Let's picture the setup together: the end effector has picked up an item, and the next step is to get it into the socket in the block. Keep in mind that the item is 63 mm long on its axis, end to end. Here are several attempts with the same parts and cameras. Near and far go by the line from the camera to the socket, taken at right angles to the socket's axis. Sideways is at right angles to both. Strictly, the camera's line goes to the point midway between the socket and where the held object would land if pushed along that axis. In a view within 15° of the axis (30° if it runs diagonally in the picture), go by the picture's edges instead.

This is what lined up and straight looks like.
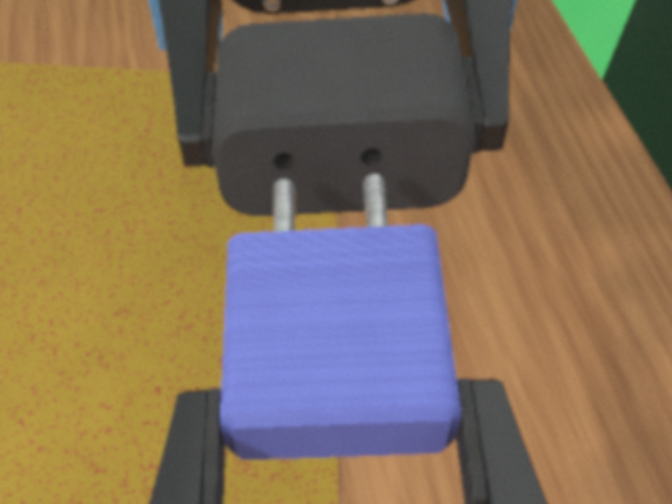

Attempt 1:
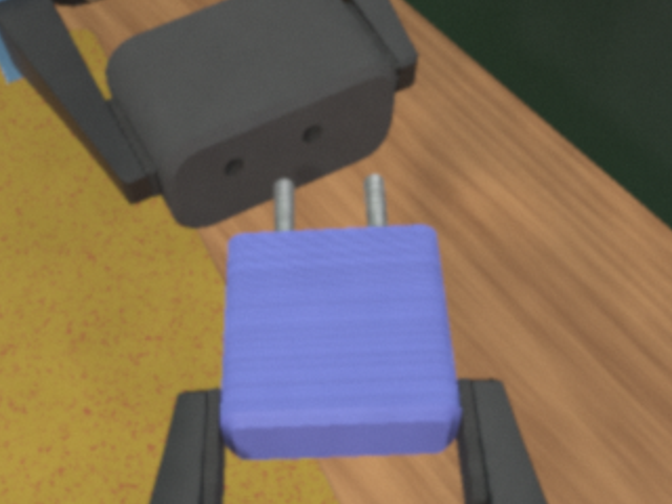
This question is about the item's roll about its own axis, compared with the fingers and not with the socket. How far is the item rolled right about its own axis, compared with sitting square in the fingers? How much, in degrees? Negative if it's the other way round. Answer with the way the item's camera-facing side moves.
0
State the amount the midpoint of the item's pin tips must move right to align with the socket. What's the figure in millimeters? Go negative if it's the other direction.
-6.0
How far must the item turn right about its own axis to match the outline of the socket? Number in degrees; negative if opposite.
0
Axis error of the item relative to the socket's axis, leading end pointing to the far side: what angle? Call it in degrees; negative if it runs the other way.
18
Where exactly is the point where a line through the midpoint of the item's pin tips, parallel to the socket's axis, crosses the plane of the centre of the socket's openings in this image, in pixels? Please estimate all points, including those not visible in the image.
(299, 139)
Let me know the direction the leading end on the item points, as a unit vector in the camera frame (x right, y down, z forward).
[-0.01, -0.86, 0.50]

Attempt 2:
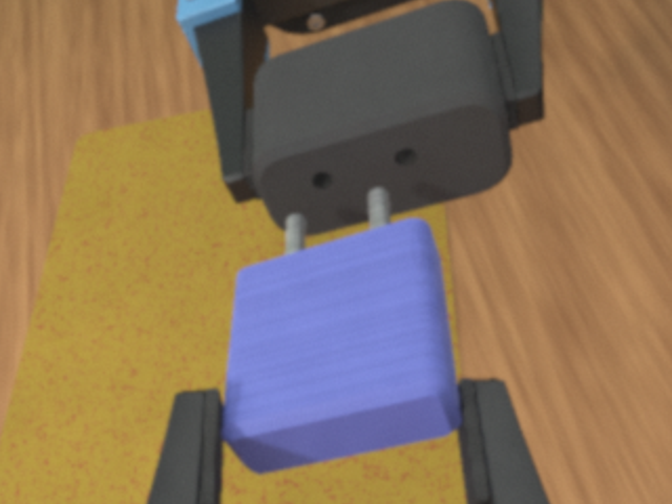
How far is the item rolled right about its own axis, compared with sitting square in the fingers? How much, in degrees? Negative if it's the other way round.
-19
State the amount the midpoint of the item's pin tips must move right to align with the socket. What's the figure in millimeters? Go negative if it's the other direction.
6.4
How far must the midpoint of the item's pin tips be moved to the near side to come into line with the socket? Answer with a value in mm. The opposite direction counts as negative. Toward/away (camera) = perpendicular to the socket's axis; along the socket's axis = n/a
3.0
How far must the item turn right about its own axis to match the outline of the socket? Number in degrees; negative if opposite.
3
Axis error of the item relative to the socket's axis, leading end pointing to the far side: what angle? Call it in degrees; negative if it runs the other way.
7
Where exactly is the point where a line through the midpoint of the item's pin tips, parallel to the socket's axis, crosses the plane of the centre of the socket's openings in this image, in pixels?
(335, 182)
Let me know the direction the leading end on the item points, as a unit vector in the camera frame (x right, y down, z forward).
[0.03, -0.80, 0.60]

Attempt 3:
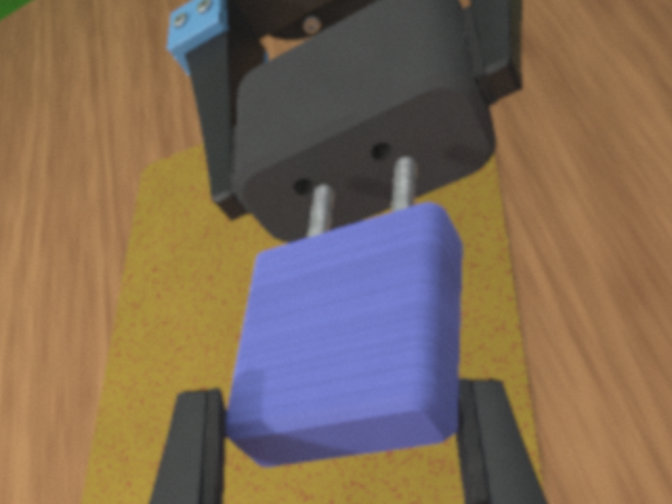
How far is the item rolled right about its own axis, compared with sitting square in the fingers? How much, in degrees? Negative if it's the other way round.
-27
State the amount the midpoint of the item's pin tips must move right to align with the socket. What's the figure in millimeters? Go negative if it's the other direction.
-4.7
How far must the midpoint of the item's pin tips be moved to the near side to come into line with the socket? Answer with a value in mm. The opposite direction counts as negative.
-2.7
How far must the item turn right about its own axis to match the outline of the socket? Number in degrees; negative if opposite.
0
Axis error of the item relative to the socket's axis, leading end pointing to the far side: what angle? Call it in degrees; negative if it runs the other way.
-1
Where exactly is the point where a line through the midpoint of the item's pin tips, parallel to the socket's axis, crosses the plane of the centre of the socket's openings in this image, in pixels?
(362, 157)
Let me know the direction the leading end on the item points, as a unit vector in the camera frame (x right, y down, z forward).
[0.12, -0.87, 0.47]

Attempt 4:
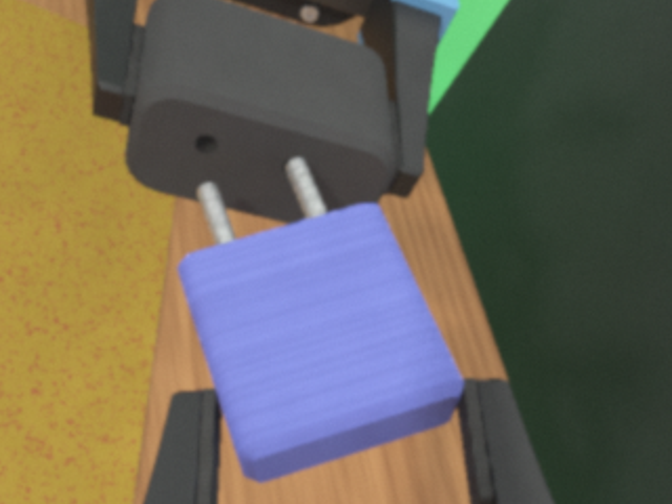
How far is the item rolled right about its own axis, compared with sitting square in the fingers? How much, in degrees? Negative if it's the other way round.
1
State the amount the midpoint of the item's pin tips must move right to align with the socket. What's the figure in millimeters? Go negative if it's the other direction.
-0.2
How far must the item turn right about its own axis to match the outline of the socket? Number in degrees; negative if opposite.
22
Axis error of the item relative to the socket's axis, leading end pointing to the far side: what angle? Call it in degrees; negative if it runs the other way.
-3
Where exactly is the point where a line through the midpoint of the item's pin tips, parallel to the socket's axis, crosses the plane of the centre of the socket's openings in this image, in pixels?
(251, 156)
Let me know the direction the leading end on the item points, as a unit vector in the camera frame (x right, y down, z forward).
[-0.31, -0.86, 0.41]

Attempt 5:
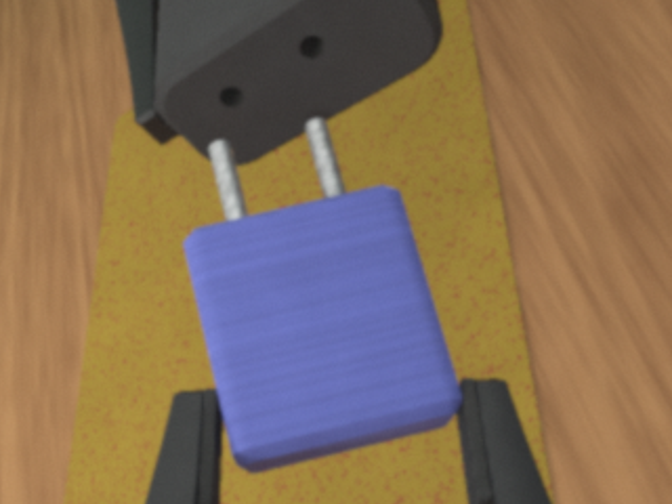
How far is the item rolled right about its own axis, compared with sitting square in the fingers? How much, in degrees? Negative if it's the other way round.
2
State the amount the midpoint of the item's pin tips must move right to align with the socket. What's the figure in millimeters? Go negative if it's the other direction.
1.2
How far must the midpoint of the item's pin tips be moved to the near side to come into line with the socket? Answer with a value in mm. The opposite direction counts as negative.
5.3
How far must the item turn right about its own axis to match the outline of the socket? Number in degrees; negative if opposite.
-30
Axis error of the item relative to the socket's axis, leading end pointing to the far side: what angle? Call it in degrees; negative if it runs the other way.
-14
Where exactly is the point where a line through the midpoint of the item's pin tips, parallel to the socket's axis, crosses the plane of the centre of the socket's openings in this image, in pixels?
(265, 96)
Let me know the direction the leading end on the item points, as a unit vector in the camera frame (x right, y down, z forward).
[-0.24, -0.95, 0.22]

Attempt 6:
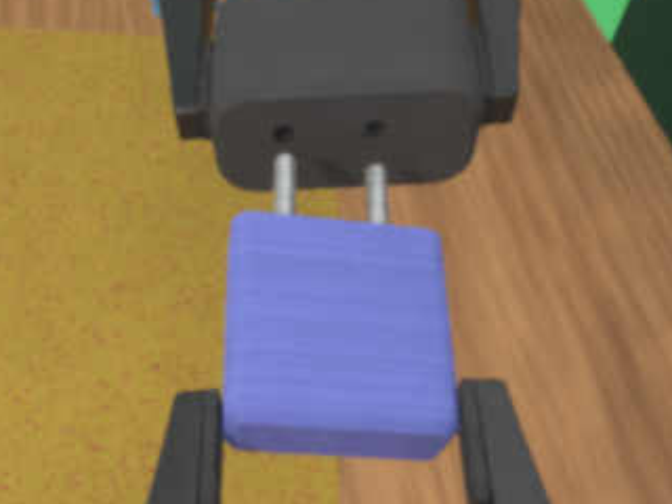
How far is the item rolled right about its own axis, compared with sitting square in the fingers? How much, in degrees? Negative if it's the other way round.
12
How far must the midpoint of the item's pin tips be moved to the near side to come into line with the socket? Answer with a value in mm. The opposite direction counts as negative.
2.2
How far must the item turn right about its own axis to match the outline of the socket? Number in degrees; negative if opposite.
-12
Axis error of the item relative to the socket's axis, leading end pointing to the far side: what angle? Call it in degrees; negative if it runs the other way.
-3
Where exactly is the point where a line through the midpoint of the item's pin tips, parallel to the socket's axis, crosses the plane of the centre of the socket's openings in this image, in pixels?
(329, 141)
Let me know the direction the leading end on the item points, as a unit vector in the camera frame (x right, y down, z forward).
[-0.01, -0.91, 0.42]

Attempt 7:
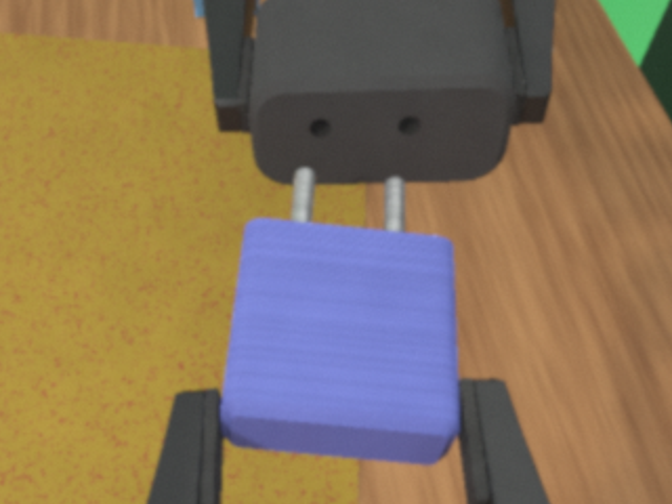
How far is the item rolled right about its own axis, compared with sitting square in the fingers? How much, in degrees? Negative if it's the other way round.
7
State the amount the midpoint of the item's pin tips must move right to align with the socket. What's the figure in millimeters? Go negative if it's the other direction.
3.3
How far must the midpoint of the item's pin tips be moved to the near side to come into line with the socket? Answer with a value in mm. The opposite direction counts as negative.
3.5
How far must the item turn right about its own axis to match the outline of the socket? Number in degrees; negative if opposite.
-7
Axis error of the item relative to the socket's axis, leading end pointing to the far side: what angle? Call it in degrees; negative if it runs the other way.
0
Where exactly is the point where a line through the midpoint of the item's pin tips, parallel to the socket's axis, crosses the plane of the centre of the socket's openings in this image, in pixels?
(349, 141)
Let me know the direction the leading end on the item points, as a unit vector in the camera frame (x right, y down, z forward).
[0.07, -0.87, 0.48]
